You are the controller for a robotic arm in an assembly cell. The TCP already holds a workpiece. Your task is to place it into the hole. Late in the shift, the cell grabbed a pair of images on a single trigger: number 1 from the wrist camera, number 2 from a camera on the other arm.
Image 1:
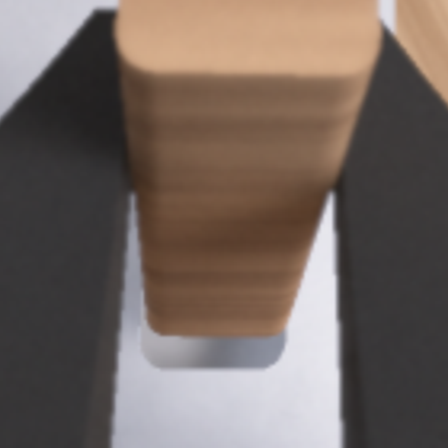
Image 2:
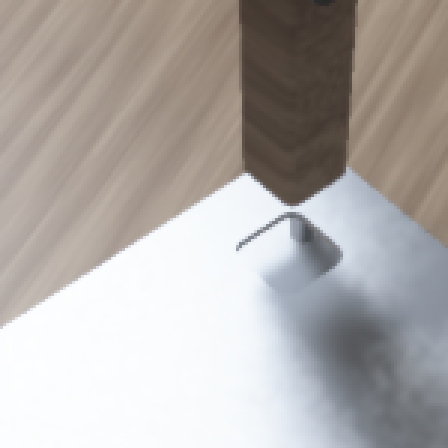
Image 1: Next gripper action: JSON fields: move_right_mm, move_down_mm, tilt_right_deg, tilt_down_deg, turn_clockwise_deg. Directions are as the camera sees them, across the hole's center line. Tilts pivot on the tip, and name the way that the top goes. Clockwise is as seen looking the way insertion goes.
{"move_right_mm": -0.5, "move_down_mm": -1.0, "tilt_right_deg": -1, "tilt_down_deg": 0, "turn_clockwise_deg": 0}
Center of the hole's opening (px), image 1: (214,294)
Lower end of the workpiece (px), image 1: (219,263)
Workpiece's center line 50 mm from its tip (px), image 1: (235,107)
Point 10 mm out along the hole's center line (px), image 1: (214,275)
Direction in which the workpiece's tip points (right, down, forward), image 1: [-0.09, 0.45, 0.89]
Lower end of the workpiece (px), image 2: (294,168)
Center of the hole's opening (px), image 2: (289,252)
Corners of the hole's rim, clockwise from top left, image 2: (228,248), (293,206), (350,255), (285,300)
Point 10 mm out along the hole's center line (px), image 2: (290,214)
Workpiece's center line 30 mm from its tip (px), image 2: (297,24)
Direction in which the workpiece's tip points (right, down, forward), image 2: [0.05, 0.57, 0.82]
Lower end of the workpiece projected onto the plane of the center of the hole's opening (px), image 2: (291,248)
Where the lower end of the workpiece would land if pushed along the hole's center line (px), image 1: (218,304)
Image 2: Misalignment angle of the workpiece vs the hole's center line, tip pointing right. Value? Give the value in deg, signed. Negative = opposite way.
+0.6
